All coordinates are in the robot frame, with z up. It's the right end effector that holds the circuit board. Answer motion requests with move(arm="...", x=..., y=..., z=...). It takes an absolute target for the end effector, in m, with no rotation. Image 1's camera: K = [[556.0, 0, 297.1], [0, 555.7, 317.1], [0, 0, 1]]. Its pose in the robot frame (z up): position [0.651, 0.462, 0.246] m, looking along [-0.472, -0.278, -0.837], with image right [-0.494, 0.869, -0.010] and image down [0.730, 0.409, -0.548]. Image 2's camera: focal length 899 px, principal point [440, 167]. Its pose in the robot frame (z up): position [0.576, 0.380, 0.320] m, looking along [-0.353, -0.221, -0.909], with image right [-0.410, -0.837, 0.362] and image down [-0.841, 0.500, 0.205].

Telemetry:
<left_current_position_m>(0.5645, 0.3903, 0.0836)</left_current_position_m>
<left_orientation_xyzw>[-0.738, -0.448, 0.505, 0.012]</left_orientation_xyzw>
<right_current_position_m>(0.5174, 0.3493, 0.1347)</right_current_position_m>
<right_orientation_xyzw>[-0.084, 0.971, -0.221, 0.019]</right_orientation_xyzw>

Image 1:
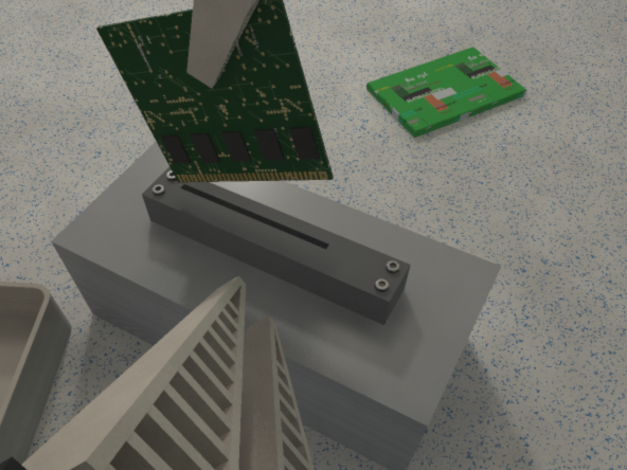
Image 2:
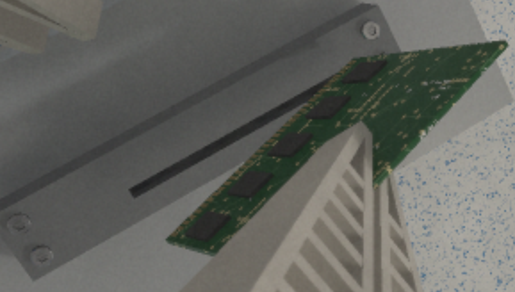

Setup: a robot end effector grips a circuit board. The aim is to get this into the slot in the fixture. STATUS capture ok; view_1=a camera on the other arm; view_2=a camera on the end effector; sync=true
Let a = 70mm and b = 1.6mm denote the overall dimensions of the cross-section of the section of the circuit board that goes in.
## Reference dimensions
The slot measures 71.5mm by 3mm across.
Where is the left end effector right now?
(0.5645, 0.3903, 0.0836)
